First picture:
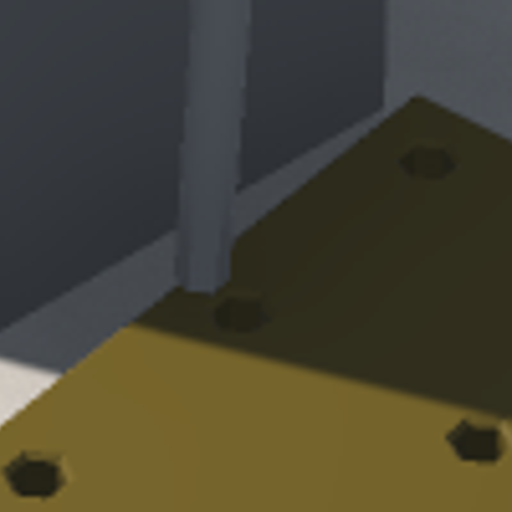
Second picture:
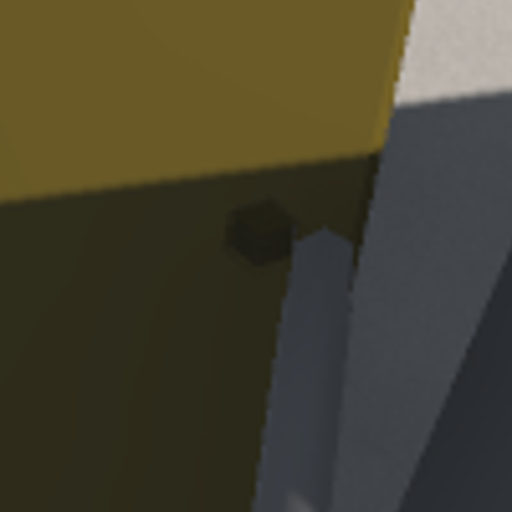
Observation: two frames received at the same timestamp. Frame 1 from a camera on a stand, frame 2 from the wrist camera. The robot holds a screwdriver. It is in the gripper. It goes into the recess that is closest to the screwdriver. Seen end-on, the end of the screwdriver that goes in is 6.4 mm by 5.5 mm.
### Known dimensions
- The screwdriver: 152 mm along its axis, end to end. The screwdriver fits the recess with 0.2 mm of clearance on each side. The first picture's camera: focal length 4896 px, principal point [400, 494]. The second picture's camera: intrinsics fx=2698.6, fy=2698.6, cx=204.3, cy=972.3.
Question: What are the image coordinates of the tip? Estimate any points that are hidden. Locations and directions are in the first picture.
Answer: [201, 279]

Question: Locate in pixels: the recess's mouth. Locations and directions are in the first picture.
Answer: [239, 310]

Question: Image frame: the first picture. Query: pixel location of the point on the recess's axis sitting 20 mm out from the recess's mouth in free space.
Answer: [240, 175]

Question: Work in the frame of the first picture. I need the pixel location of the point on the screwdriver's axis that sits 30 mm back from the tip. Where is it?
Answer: [216, 72]

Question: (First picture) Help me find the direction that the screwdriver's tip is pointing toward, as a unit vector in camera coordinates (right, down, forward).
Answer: [-0.08, 0.73, 0.67]

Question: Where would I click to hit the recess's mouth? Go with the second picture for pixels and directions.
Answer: [263, 238]

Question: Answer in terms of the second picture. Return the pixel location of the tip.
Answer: [323, 257]

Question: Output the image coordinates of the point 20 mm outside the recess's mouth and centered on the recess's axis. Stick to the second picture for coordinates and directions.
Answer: [256, 335]

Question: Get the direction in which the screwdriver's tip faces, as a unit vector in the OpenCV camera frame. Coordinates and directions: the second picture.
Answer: [0.09, -0.67, 0.74]

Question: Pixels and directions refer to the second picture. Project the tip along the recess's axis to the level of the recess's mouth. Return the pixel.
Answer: [324, 251]

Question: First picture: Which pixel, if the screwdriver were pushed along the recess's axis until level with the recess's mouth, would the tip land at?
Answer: [201, 288]

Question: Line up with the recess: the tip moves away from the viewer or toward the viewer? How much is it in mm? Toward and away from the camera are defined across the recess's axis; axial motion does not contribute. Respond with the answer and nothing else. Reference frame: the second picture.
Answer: toward, 1 mm

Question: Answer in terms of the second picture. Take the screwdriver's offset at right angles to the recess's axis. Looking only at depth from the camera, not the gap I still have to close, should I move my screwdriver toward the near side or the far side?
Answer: Toward the near side.

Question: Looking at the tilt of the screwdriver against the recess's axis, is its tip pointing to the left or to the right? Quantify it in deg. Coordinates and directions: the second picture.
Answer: right, 2°

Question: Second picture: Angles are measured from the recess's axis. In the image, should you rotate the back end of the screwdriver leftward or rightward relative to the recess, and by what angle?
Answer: Rightward, 2°

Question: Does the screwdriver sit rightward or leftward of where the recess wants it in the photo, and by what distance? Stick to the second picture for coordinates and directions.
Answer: Rightward, 6 mm

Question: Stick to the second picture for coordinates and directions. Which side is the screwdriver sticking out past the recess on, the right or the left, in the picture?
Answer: right

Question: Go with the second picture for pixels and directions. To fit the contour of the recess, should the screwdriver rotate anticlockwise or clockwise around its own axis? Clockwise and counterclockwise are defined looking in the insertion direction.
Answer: clockwise

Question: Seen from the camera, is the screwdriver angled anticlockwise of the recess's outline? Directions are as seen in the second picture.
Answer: Yes

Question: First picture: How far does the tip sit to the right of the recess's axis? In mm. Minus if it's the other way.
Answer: -4
